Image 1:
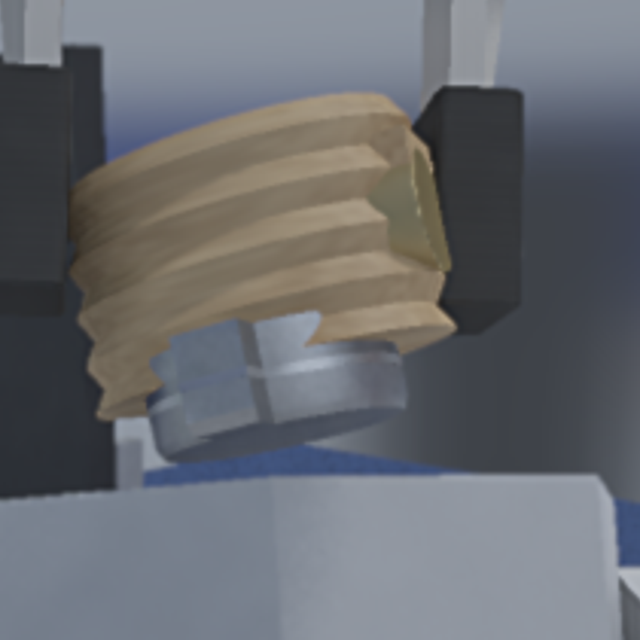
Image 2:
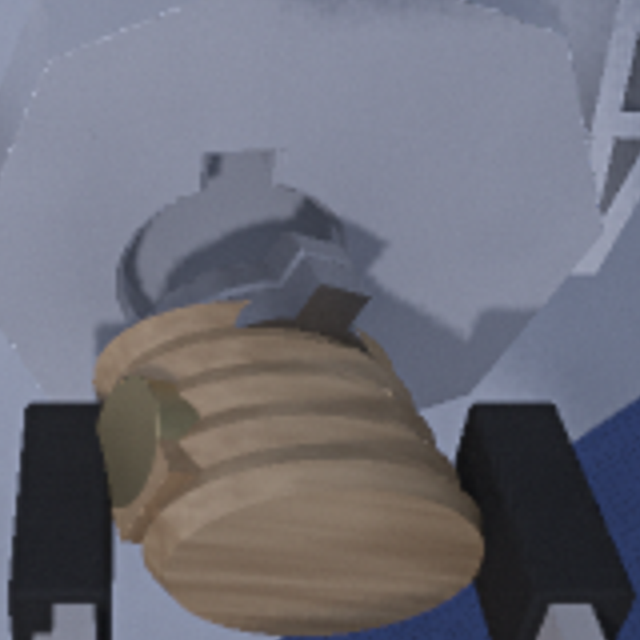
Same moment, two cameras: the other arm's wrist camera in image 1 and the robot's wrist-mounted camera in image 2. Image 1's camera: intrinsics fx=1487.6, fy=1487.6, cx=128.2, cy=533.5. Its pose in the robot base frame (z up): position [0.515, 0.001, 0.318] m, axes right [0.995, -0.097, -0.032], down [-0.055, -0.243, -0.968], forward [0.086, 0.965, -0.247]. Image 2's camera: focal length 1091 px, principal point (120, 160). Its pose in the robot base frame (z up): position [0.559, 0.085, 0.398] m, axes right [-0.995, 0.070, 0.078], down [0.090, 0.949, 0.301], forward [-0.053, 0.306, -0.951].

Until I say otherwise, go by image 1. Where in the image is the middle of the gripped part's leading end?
(283, 436)
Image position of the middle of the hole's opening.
(277, 518)
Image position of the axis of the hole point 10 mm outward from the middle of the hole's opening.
(271, 414)
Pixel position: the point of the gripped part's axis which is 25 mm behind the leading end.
(231, 189)
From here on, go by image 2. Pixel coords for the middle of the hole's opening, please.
(234, 276)
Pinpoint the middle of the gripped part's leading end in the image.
(233, 343)
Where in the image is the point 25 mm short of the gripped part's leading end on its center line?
(318, 534)
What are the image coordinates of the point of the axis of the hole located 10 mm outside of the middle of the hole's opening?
(250, 338)
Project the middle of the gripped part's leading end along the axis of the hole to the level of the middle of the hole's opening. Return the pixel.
(221, 293)
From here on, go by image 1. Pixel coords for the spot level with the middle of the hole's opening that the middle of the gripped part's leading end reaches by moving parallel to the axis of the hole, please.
(288, 520)
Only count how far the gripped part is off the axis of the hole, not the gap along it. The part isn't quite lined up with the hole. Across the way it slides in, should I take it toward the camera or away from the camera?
toward
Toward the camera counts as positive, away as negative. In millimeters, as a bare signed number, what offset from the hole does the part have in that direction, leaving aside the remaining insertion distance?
-3
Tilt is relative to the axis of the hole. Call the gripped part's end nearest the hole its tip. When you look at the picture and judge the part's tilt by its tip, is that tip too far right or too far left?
The tip is too far right.
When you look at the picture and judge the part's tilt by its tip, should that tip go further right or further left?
The tip should go further left.
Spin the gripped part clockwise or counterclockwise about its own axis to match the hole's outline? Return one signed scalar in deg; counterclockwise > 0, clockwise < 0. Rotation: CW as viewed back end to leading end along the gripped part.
27
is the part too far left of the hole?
no
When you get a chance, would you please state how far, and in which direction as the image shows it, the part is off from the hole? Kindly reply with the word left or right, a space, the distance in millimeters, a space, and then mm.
right 1 mm
